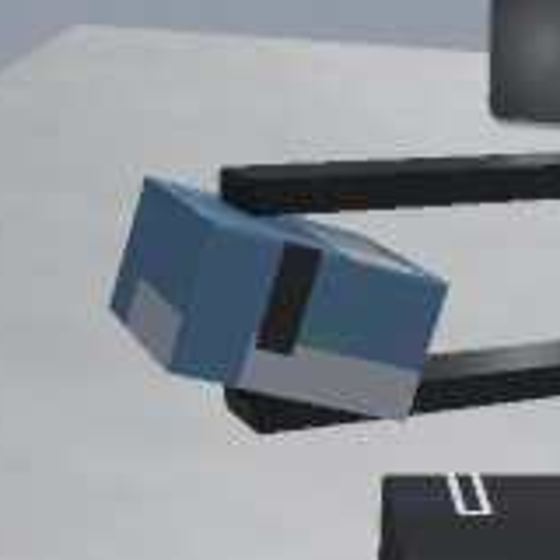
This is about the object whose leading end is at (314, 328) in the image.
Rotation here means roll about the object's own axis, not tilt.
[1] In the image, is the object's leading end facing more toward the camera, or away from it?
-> toward

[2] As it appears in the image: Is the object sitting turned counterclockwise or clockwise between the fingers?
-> clockwise

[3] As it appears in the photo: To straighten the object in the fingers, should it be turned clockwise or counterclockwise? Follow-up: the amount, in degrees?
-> counterclockwise, 17.6 degrees

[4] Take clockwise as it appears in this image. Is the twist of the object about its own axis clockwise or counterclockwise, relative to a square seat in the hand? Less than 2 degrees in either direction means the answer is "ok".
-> clockwise

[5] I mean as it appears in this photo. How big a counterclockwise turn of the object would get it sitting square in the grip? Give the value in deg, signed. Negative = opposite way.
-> 17.6
